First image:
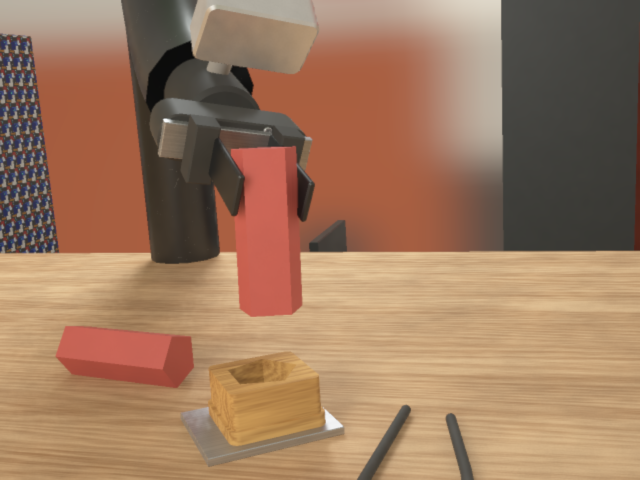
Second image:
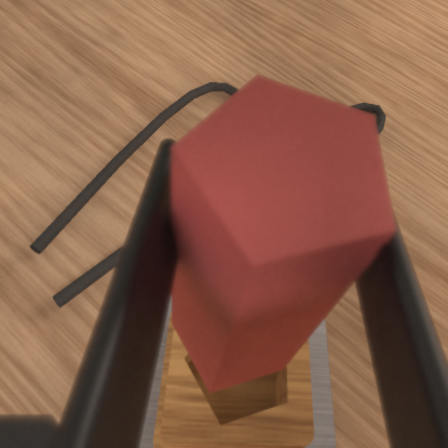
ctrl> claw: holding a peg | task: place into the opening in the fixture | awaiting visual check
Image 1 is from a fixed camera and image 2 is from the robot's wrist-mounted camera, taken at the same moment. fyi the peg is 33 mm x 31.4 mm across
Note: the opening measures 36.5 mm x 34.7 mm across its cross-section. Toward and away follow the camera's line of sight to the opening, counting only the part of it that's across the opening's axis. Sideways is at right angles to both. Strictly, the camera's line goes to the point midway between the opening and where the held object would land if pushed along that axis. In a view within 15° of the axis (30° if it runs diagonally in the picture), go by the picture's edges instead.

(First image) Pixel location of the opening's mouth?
x=262, y=371
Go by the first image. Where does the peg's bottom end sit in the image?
x=271, y=309
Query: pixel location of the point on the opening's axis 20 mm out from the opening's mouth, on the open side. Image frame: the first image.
x=259, y=334
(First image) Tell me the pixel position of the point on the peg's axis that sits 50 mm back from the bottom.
x=266, y=213
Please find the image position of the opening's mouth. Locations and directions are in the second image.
x=241, y=361
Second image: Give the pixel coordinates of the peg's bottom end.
x=233, y=327
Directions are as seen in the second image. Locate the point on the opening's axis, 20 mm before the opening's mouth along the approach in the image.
x=251, y=343
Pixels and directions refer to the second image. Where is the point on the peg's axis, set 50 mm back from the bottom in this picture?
x=259, y=252
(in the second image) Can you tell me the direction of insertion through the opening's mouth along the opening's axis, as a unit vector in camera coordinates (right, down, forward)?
[-0.19, 0.66, 0.73]
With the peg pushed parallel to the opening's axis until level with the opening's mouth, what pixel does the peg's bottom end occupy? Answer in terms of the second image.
x=220, y=359
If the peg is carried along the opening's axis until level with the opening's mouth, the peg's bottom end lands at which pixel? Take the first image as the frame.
x=275, y=368
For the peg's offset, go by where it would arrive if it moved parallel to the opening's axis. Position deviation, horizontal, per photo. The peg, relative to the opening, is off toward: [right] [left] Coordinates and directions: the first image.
Right
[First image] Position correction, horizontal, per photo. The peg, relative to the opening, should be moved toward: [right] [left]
Left
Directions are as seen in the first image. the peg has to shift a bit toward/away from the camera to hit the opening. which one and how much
toward, 2 mm
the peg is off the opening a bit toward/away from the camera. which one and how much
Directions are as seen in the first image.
away, 2 mm
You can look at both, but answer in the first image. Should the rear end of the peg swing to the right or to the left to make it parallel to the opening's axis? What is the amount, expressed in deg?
left, 1.5°
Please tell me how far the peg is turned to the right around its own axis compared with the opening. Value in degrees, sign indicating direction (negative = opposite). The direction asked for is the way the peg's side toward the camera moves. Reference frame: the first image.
0.0
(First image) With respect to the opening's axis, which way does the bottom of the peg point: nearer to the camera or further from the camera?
nearer
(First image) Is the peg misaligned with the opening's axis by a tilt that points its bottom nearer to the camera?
yes
